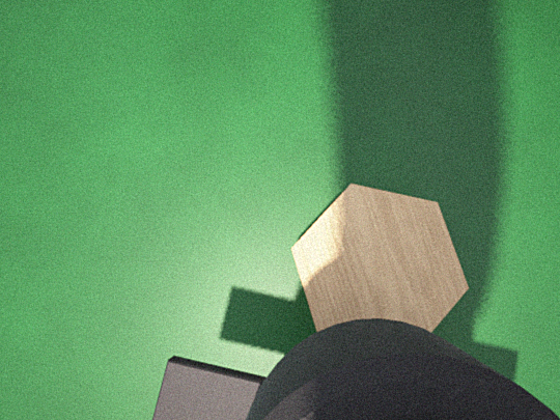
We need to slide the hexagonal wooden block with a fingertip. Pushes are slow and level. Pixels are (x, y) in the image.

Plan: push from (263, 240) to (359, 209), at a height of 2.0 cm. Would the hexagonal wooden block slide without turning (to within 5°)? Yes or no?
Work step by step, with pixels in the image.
In the image, it goes mostly right.
The center of mass is at (374, 267).
The push's line passes above the center of mass.
Pushing right, above the center of mass, turns it clockwise.
Answer: No
